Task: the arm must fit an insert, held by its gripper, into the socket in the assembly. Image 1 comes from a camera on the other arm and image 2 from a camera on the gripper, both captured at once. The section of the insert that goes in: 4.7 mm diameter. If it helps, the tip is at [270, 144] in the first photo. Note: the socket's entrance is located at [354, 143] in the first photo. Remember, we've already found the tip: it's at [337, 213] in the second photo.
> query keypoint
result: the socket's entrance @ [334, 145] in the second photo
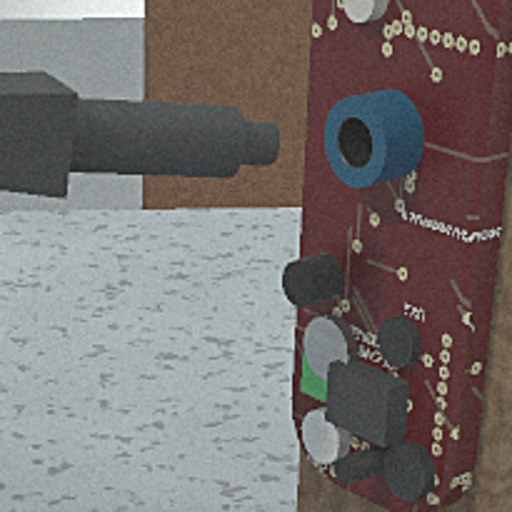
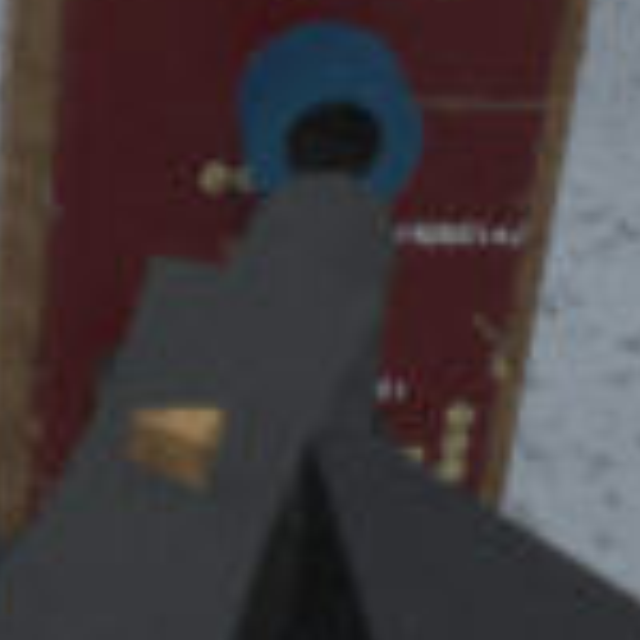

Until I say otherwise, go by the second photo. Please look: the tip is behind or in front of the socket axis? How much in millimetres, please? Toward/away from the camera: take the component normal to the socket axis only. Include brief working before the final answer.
The second photo: tip at [337, 213], socket at [334, 145]
The first photo: tip at [270, 144], socket at [354, 143]
Let g be the gap along the axis, d the offset away from the second photo's camera, and s the offset to the right in the second photo
s ≈ -0.9 mm
In the second photo it looks 3.5 mm out along the axis: 0.47 g + 0.88 d = 3.5
In the first photo it looks 8.8 mm out along the axis: 0.74 g - 0.68 s = 8.8
Solving: g = 11.1 mm, d = -1.9 mm
Answer: in front, 1.9 mm
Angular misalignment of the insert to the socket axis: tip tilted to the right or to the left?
right
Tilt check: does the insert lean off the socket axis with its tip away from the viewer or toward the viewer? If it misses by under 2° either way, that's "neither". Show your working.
Tip at [337, 213]
30 mm back along its center line: [237, 423]
If it were straight, that would be at [428, 525]
The difference has a component of 130.8 px toward the viewer
At about 18.63 px/mm, that's 130.8 / 18.63 = 7.0 mm
Its back end leans asin(7.0 / 30) = 13° that way, so its tip points away from the viewer
Answer: away
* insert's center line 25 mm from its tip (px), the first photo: [53, 134]
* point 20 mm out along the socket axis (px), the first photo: [216, 175]
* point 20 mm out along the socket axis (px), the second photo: [387, 321]
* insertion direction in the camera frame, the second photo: [0.01, -0.55, 0.84]
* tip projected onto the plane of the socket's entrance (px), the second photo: [310, 121]
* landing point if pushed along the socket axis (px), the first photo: [346, 127]
